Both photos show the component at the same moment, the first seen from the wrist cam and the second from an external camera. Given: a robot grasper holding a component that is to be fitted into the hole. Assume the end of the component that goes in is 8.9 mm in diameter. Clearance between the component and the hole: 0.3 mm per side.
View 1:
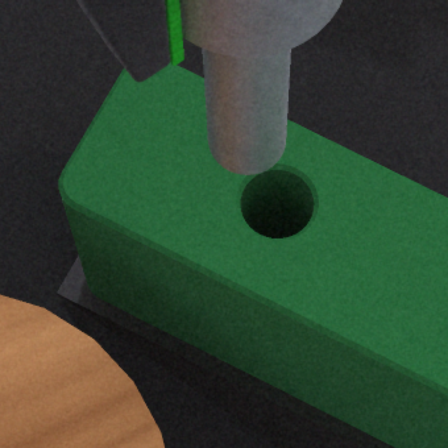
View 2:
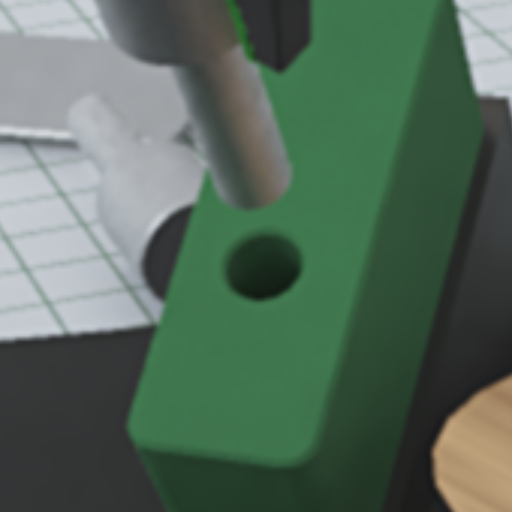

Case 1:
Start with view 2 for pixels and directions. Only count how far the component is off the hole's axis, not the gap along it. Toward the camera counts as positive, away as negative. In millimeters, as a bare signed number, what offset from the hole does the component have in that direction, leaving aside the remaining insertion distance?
4.1
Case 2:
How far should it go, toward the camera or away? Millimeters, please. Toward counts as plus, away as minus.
-4.1 mm
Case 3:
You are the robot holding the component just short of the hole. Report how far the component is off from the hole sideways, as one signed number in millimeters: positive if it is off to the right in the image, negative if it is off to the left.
+2.4 mm
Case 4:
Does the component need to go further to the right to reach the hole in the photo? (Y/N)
N
